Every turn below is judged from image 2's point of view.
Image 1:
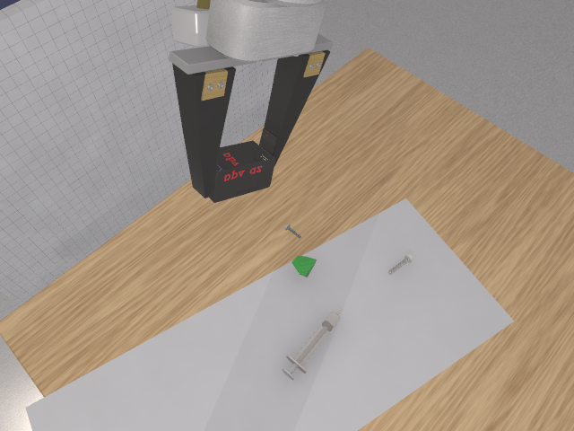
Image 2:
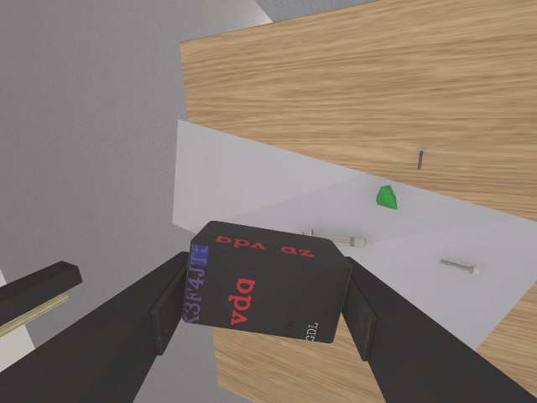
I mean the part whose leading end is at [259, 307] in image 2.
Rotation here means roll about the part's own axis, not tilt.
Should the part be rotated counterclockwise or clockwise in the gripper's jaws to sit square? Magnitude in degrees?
0 degrees
